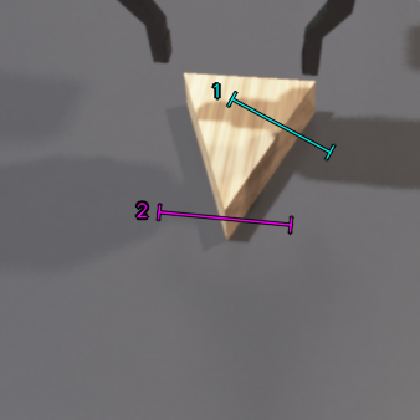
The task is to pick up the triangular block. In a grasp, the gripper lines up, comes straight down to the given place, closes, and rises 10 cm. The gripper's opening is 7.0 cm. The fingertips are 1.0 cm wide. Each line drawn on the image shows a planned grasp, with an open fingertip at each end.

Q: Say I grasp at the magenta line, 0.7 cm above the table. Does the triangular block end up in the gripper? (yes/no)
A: yes
